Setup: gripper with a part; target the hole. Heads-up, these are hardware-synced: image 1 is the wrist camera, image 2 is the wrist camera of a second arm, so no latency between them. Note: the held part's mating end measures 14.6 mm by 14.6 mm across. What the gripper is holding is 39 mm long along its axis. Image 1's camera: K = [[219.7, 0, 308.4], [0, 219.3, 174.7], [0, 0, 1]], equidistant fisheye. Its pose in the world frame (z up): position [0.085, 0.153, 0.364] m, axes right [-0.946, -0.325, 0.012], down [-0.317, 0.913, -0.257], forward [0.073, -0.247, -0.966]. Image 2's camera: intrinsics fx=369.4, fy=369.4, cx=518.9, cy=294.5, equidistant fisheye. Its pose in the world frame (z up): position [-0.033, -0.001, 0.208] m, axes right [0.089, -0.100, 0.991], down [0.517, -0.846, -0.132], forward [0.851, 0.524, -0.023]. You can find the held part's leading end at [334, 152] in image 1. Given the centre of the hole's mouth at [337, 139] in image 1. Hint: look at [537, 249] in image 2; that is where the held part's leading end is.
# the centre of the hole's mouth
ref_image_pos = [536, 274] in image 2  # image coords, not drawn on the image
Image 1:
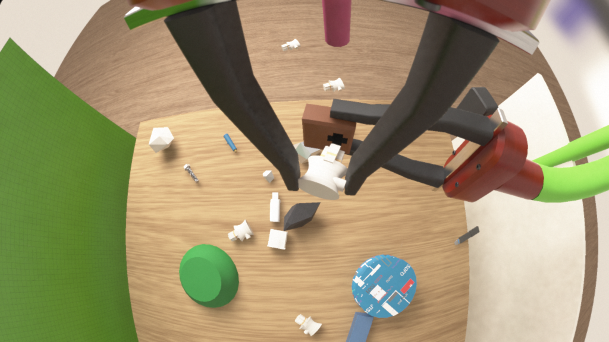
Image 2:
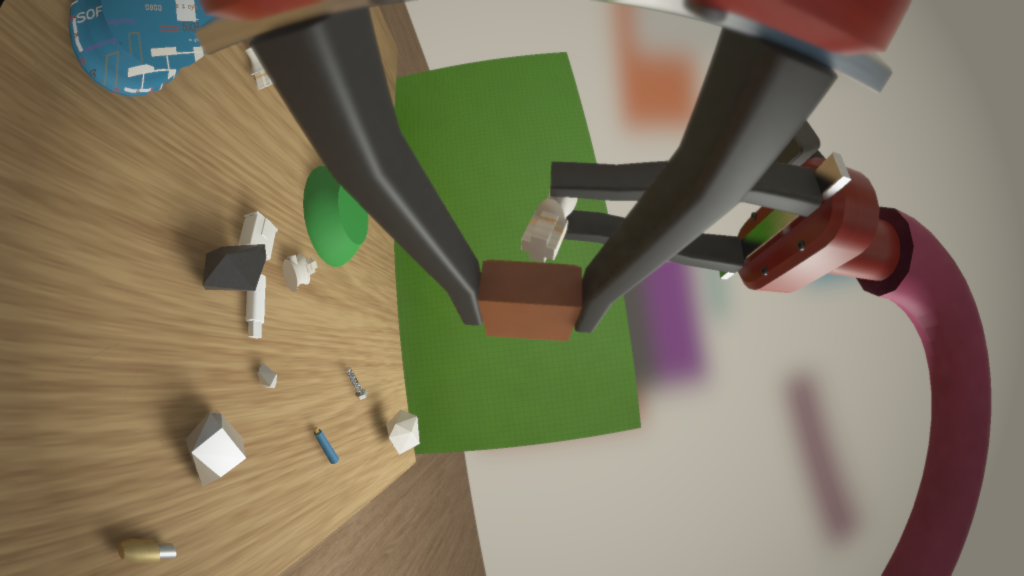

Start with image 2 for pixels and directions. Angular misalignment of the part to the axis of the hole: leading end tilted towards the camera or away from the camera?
Towards
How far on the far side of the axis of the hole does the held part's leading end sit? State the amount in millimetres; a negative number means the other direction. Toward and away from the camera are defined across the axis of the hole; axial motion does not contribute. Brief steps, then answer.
Image 2: leading end at [537, 249], hole at [536, 274]
Image 1: leading end at [334, 152], hole at [337, 139]
Let g be the gap along the axis, d the offset away from image 2's camera, and s the offset to the right in image 2
s ≈ 0.0 mm
In image 2 it looks 10.0 mm out along the axis: 0.89 g - 0.46 d = 10.0
In image 1 it looks -0.3 mm across the axis (right is positive): -1.0 d = -0.3
Solving: g = 11.4 mm, d = 0.3 mm
So: 0.3
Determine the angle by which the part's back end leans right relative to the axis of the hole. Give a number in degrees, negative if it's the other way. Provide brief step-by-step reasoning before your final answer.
Leading end at [537, 249]
30 mm back along its center line: [558, 204]
If it were straight, that would be at [540, 193]
The difference has a component of 18.7 px right
At about 2.21 px/mm, that's 18.7 / 2.21 = 8.5 mm
Its back end leans asin(8.5 / 30) = 16° that way, so its leading end points left
So: 16
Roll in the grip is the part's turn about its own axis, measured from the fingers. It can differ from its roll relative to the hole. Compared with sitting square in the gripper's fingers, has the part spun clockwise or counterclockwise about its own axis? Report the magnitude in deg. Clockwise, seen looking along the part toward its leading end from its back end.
Clockwise, 3°
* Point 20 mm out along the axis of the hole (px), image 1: [333, 161]
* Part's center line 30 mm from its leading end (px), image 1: [321, 180]
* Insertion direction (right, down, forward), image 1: [0.21, -0.88, 0.42]
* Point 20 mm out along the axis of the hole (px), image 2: [538, 232]
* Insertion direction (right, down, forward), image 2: [-0.07, 0.91, -0.41]
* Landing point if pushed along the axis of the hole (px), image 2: [536, 274]
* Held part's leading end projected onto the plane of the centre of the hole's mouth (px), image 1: [336, 139]
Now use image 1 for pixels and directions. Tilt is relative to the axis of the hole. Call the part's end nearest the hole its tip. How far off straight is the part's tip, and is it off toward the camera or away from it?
17°, away from the camera
